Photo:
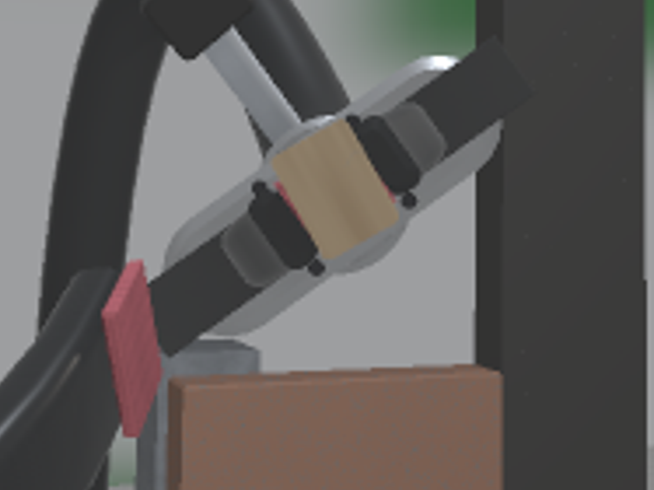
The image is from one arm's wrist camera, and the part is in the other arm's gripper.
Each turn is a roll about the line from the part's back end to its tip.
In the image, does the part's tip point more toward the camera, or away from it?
Toward
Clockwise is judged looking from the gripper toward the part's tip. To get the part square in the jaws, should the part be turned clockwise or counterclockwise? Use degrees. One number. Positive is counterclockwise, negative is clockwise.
-6
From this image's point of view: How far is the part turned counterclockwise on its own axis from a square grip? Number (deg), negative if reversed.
-6
